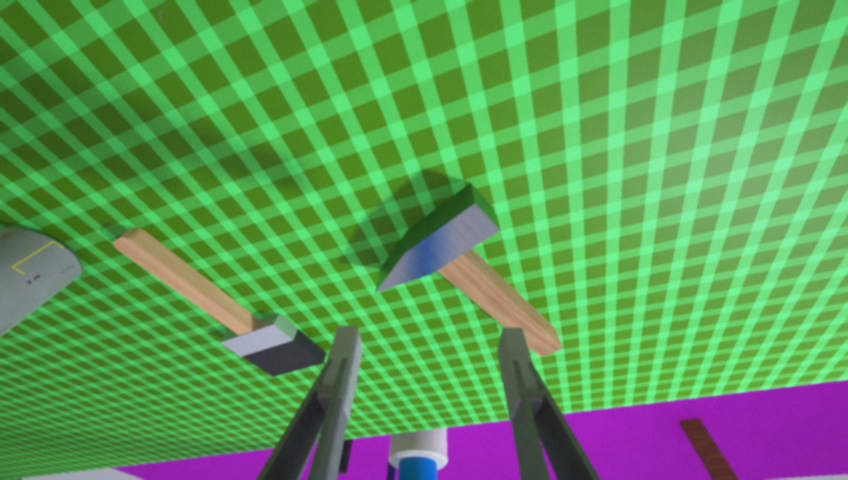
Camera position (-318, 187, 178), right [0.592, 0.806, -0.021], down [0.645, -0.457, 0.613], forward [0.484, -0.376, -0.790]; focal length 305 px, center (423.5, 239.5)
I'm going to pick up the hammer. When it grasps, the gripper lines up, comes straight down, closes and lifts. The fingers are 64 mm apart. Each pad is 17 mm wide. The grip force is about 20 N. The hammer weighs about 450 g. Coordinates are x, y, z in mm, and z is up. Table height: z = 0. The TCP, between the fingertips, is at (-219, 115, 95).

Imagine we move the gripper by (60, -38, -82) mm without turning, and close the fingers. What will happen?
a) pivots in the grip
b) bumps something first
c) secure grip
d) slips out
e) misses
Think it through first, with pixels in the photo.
Open fingertips: (396, 302) and (474, 303)
Their height above the table: 13 mm
Way in: a finger hits the hammer at (487, 302).
Answer: b
